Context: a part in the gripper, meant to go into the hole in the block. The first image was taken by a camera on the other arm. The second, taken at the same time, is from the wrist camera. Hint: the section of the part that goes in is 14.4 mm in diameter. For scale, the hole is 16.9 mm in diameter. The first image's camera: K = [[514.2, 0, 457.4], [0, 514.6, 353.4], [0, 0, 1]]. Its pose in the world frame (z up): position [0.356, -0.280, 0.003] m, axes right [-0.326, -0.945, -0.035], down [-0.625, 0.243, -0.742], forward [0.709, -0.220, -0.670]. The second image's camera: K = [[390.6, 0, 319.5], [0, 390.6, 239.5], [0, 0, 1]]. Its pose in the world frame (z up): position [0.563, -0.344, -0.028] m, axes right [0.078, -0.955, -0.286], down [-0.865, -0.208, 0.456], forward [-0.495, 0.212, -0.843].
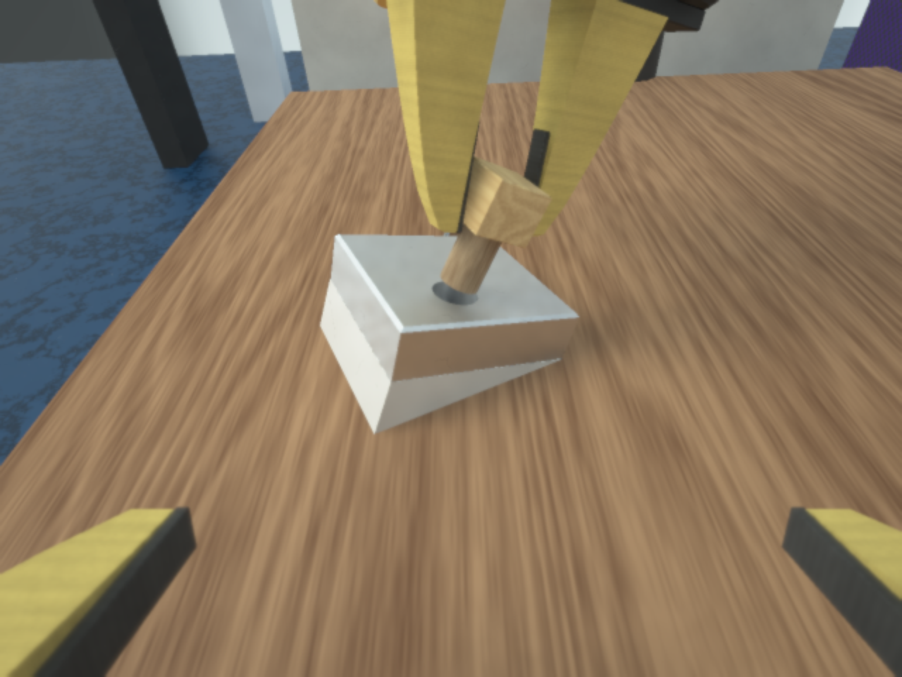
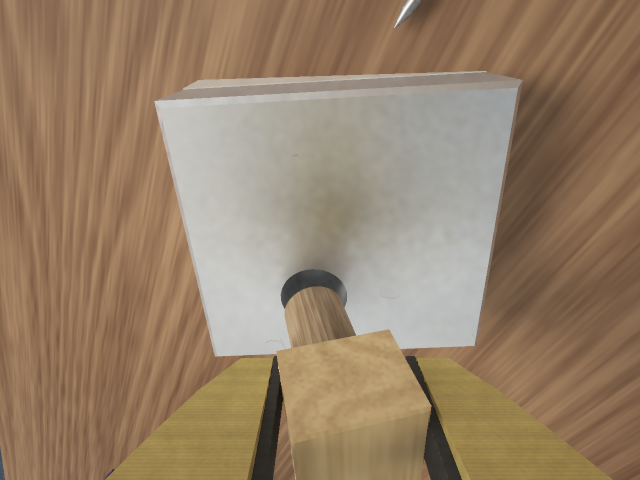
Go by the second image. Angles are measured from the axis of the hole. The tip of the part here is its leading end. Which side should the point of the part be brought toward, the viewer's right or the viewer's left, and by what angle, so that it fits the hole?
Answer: The viewer's right, 12°
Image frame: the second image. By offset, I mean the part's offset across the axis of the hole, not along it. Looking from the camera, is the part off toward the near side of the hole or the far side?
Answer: Far side
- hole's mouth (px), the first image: [455, 292]
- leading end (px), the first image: [458, 283]
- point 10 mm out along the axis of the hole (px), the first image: [461, 267]
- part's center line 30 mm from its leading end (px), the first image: [496, 204]
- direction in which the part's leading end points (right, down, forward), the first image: [-0.41, 0.79, 0.45]
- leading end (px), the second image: [313, 310]
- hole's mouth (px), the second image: [313, 297]
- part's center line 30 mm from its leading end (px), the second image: [346, 414]
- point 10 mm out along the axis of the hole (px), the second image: [313, 323]
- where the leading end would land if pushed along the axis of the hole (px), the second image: [313, 300]
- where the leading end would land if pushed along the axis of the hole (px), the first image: [456, 293]
